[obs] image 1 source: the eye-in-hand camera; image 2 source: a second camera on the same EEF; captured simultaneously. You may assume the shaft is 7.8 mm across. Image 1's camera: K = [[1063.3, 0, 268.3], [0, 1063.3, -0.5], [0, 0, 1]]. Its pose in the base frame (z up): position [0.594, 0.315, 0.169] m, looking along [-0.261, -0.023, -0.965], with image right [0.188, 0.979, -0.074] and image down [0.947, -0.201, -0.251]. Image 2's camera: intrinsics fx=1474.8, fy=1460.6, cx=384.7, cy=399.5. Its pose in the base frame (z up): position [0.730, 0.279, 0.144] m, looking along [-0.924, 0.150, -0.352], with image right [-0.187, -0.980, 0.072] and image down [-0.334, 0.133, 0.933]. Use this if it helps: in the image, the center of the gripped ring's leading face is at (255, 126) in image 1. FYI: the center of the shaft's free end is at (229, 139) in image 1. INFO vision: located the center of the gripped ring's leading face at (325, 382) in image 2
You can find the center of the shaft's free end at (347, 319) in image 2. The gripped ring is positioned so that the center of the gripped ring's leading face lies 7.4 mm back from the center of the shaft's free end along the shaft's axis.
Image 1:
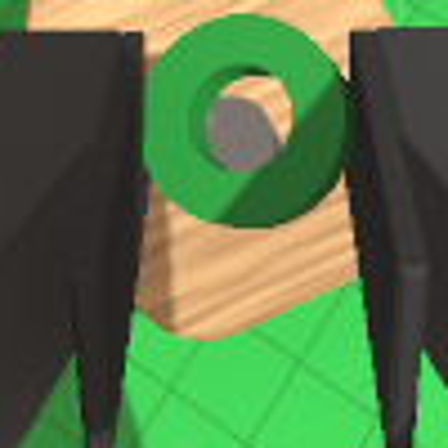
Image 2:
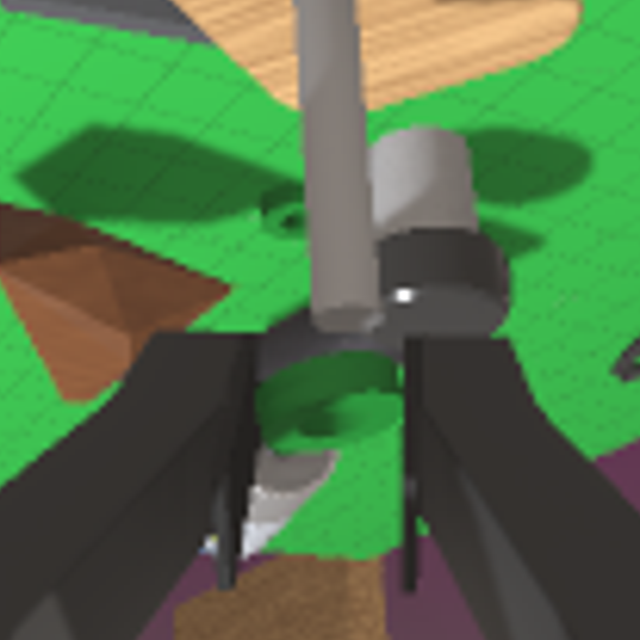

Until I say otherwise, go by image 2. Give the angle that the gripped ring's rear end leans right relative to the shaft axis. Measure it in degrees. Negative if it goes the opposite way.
10
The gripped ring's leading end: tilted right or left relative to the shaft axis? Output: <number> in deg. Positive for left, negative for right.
10
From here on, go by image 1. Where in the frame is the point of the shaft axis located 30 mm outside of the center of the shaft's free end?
(174, 77)
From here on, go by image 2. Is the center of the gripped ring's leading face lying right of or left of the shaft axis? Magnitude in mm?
2.9 mm left
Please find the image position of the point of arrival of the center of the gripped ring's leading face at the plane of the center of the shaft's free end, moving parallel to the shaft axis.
(321, 321)
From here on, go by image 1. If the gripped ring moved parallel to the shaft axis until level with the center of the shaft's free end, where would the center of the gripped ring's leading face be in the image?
(263, 137)
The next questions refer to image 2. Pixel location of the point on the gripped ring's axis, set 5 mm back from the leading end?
(335, 423)
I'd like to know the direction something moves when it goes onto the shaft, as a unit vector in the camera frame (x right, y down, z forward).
[-0.07, -0.93, 0.35]
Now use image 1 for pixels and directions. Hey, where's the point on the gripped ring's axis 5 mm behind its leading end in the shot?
(239, 117)
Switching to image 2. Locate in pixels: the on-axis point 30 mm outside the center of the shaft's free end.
(365, 578)
